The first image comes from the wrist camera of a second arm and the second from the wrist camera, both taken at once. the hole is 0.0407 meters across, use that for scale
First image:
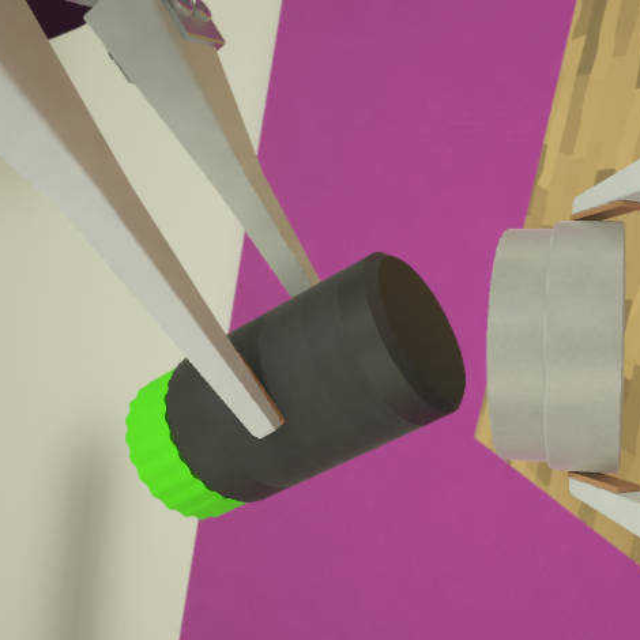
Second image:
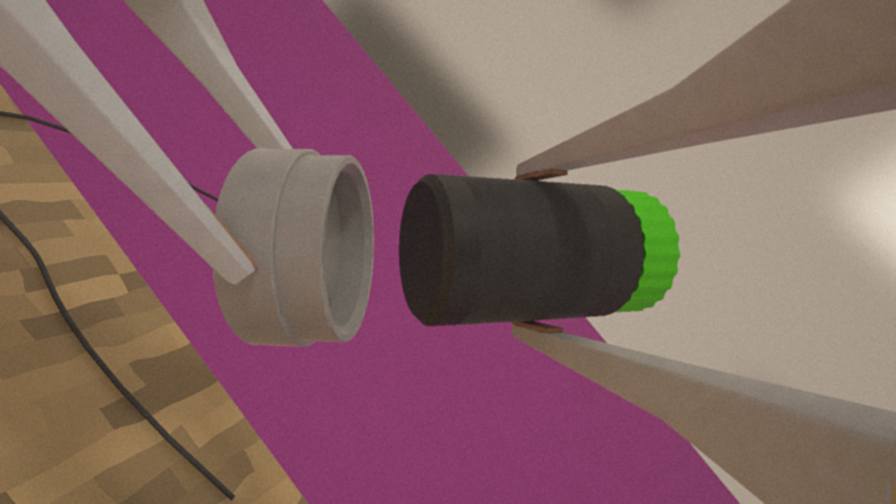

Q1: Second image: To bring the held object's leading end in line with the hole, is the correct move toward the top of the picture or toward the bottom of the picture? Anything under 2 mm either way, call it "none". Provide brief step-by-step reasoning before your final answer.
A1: Leading end at (418, 250), hole at (352, 249)
Gap along the axis ≈ 17.9 mm
Pushed straight in, it lands at (349, 248)
Its miss has a component of 0.6 px toward the top of the picture
Scale that way ≈ 3.84 px/mm
Offset = 0.6 / 3.84 = 0.2 mm
So: none
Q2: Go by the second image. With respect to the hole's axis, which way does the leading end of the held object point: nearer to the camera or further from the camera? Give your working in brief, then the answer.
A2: If it were straight, the held object would be seen about 82° from end-on
It's seen about 109° from end-on
Its rear end leans 109 - 82 = 27° further from the camera, so its leading end points nearer to the camera
So: Nearer
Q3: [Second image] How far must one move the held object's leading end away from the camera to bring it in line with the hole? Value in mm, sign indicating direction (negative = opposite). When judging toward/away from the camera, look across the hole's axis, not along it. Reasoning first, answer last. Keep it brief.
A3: The second image: leading end at (418, 250), hole at (352, 249)
The first image: leading end at (424, 327), hole at (506, 344)
Let g be the gap along the axis, d the offset away from the second image's camera, and s the offset downward in the second image
s ≈ -0.2 mm
In the second image it looks 16.3 mm out along the axis: 0.96 g + 0.27 d = 16.3
In the first image it looks -3.2 mm across the axis (down is positive): 0.96 d - 0.29 s = -3.2
Solving: g = 17.9 mm, d = -3.4 mm
So: 3.4
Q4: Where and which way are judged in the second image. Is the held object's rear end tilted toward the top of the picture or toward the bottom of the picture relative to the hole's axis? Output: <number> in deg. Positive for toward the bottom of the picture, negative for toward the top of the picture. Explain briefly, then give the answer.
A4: Leading end at (418, 250)
50 mm back along its center line: (580, 250)
If it were straight, that would be at (620, 255)
The difference has a component of 4.0 px toward the top of the picture
At about 3.72 px/mm, that's 4.0 / 3.72 = 1.1 mm
Its rear end leans asin(1.1 / 50) = 1° that way, so its leading end points toward the bottom of the picture
So: -1
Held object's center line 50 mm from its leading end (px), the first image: (248, 416)
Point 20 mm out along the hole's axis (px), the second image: (428, 251)
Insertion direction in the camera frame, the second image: [-1.00, -0.03, 0.08]
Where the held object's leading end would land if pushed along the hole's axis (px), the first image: (506, 329)
